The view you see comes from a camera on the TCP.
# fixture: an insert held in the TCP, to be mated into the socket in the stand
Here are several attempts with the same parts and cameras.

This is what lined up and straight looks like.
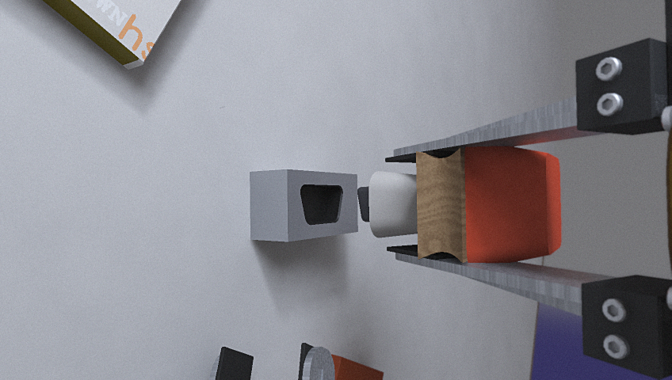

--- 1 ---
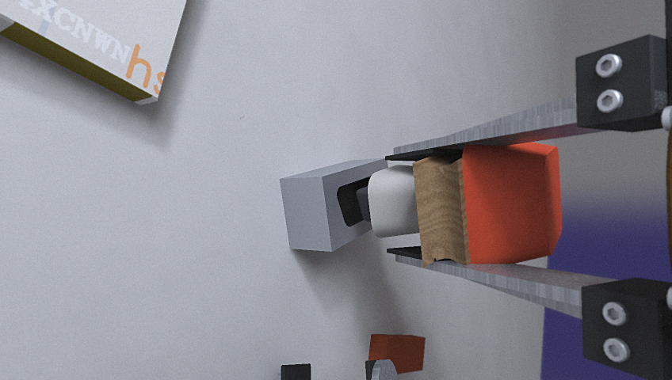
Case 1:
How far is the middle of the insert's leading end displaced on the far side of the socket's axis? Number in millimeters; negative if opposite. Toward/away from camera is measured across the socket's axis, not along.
0

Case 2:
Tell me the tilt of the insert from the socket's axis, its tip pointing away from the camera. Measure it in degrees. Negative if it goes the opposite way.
0

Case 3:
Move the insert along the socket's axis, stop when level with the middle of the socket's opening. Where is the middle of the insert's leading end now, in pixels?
[359, 200]

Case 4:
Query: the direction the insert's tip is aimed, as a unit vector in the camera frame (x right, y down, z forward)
[-0.83, 0.02, 0.56]

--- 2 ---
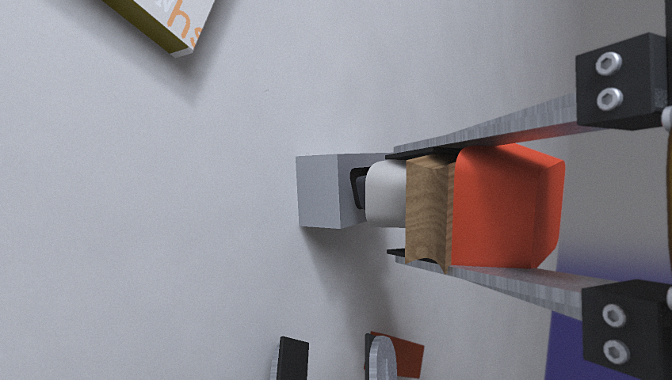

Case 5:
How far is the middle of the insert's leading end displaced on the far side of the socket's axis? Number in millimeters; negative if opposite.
-6

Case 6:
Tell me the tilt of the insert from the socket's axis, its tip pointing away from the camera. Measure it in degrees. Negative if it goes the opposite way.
5

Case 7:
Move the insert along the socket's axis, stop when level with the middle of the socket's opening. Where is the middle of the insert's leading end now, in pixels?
[364, 188]

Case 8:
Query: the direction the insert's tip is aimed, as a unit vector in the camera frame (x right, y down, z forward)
[-0.76, -0.12, 0.64]

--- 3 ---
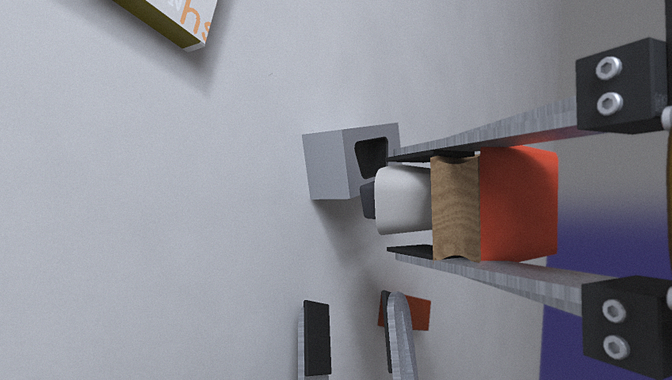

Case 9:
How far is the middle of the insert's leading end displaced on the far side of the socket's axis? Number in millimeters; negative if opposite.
-23

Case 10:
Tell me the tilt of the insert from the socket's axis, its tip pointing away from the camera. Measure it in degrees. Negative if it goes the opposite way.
-8

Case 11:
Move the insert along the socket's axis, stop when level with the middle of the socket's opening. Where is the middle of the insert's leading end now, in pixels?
[351, 197]

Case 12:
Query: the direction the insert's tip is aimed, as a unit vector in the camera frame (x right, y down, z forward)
[-0.90, -0.01, 0.44]

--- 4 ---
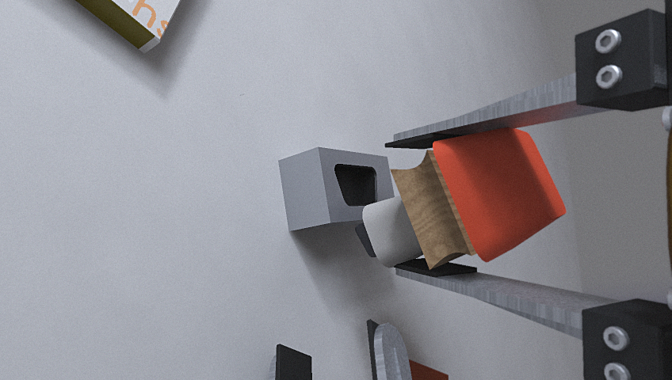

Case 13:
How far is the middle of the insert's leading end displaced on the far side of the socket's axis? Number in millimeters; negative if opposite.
0

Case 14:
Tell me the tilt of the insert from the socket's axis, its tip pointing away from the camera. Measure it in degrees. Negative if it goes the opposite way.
1

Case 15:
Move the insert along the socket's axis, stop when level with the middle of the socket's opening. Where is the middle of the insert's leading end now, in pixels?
[371, 239]

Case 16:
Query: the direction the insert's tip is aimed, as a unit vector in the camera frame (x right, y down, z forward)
[-0.73, 0.39, 0.56]

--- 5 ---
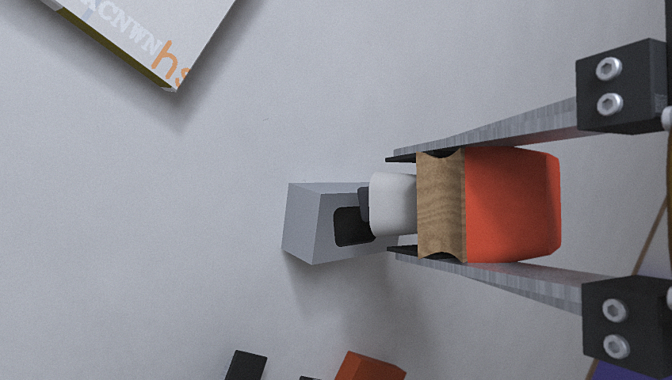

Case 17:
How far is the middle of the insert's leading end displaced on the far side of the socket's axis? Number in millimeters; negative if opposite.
-5

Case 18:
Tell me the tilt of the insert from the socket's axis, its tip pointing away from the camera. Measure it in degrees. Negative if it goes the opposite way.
-9

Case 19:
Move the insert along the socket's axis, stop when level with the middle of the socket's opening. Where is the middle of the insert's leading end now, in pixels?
[361, 199]

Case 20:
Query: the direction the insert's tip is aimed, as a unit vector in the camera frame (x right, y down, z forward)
[-0.83, 0.02, 0.56]

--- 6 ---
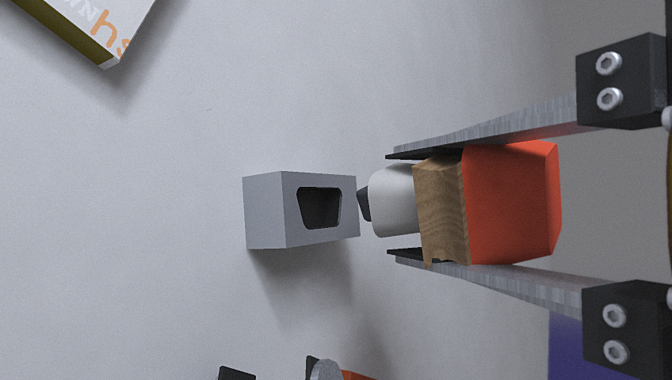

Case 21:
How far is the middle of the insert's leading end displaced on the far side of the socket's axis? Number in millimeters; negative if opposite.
10

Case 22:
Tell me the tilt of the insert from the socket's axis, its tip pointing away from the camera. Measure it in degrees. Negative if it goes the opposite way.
0

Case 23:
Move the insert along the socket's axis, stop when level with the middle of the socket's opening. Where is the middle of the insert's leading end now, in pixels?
[333, 202]

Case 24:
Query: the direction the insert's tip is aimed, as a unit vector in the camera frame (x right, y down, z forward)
[-0.83, 0.02, 0.56]

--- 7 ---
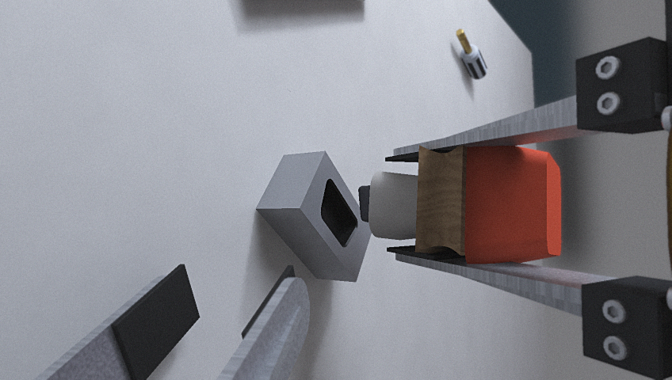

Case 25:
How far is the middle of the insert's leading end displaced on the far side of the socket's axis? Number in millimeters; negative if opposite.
6

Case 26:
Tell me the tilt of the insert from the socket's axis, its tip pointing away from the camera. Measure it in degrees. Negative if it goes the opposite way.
3

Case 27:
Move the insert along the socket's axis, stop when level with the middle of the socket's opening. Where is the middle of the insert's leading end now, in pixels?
[344, 207]

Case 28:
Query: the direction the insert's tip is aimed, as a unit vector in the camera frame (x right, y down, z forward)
[-0.83, 0.02, 0.56]
